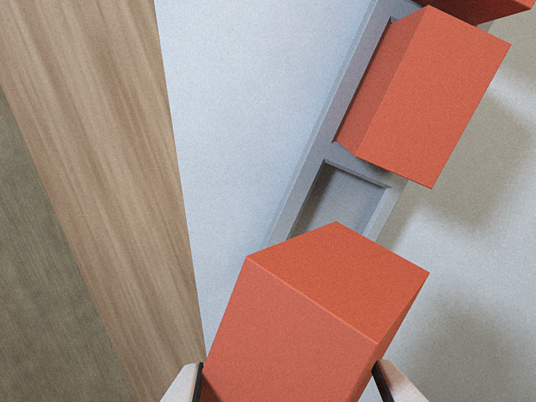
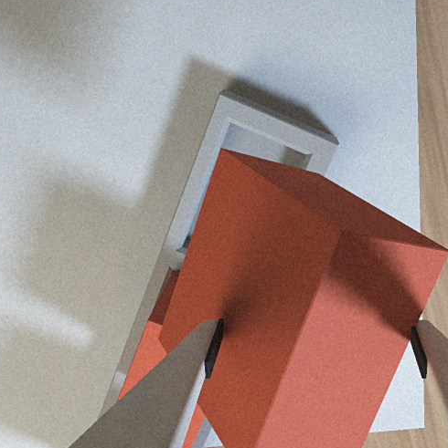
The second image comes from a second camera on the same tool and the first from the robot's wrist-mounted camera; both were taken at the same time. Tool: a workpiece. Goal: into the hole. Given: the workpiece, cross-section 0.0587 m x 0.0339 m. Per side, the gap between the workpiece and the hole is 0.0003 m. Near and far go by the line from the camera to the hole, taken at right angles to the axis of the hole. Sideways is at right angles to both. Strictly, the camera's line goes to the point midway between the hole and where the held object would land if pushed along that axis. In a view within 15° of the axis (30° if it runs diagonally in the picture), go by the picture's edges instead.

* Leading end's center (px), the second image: [239, 253]
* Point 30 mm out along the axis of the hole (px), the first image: [340, 249]
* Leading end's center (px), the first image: [345, 316]
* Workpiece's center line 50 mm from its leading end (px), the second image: [333, 345]

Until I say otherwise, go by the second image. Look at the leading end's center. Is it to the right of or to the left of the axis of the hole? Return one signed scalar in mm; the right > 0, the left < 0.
3.9

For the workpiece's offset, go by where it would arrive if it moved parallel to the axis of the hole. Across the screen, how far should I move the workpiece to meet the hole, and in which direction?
3.9 mm to the left
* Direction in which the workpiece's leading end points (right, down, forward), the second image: [-0.53, -0.40, 0.75]
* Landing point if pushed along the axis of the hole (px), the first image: [319, 238]

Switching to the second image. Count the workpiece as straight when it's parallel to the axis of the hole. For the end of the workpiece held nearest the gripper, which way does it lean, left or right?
right

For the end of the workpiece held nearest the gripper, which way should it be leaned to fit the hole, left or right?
left

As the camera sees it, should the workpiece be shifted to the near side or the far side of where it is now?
the far side

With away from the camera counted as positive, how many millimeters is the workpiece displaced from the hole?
-7.5 mm
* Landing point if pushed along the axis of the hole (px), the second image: [256, 189]

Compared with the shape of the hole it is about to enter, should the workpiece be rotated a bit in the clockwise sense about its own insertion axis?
Yes

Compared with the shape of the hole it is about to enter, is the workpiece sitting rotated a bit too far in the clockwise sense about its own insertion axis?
No

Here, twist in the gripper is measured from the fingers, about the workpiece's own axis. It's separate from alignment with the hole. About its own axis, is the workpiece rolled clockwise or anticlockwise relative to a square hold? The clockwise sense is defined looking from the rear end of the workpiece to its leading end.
Clockwise
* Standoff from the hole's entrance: 77.4 mm
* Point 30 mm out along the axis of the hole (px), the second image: [235, 224]
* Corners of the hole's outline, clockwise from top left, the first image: [325, 163], [387, 189], [336, 286], [278, 263]
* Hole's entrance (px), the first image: [331, 227]
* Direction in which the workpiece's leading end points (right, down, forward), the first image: [0.52, -0.11, 0.85]
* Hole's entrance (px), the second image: [242, 203]

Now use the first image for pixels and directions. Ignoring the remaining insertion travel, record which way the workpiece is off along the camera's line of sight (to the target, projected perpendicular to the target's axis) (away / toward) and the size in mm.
Away, 3.5 mm

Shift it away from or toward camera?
Toward

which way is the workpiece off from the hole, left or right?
left

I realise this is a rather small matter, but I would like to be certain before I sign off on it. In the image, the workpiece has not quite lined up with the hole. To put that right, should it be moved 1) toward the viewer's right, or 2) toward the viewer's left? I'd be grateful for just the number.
1
